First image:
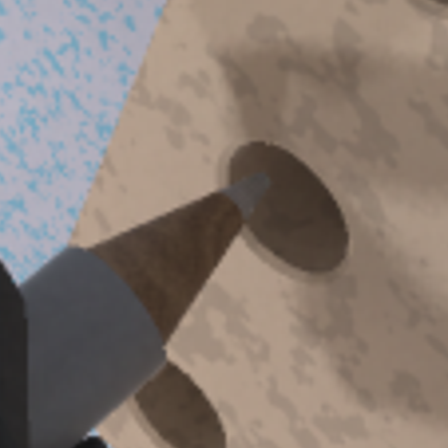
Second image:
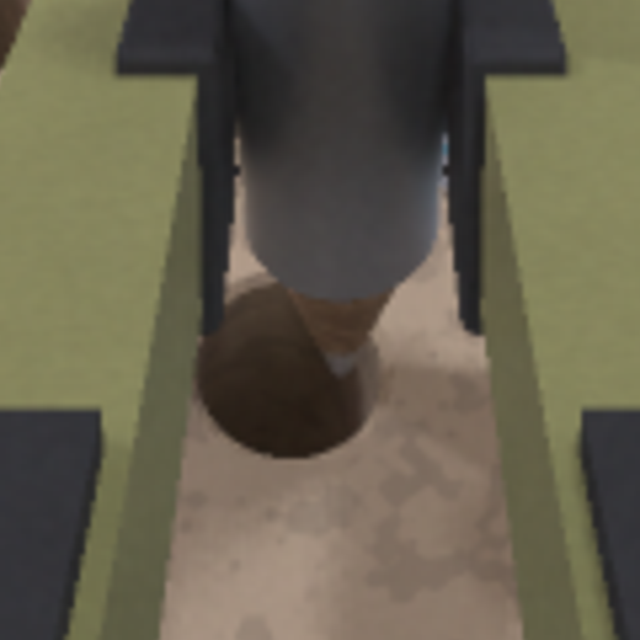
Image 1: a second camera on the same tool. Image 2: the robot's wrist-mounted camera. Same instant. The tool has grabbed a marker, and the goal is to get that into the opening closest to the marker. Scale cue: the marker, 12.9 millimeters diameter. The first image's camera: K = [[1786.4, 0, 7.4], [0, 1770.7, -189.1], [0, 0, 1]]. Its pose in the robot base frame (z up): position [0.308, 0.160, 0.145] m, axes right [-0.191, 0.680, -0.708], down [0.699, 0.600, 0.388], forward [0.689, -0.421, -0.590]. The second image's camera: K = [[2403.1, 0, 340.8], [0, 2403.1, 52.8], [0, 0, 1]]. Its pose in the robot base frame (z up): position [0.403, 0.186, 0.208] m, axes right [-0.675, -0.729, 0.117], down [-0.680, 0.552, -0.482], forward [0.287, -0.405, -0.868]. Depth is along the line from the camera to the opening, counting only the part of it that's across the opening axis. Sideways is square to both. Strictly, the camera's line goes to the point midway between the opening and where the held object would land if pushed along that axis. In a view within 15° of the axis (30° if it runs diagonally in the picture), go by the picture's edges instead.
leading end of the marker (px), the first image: [265, 177]
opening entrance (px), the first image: [281, 212]
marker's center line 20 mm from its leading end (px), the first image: [103, 315]
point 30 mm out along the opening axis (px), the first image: [50, 405]
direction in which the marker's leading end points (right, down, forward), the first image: [0.75, -0.50, 0.43]
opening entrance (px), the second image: [289, 365]
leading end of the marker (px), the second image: [341, 367]
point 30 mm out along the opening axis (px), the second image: [337, 184]
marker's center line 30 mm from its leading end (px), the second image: [341, 115]
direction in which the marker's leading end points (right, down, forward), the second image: [0.00, 0.63, 0.78]
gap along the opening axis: 0.3 mm
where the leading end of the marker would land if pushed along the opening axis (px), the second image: [340, 368]
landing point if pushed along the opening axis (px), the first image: [267, 176]
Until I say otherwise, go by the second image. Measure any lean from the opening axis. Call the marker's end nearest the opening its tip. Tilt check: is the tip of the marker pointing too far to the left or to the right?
right
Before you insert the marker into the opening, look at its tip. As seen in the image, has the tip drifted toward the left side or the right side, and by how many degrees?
The right side, 9 degrees
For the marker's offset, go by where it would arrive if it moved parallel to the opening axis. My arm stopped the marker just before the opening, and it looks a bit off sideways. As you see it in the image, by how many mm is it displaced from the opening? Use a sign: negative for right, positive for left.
-3.6 mm
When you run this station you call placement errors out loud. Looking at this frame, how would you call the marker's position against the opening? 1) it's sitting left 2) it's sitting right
2
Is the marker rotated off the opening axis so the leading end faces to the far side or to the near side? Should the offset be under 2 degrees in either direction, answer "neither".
near side
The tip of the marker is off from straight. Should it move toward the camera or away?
away
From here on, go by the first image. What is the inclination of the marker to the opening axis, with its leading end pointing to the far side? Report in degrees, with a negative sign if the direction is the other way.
-12
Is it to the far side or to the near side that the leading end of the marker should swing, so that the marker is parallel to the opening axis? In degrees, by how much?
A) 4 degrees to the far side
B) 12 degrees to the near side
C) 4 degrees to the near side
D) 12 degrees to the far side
D
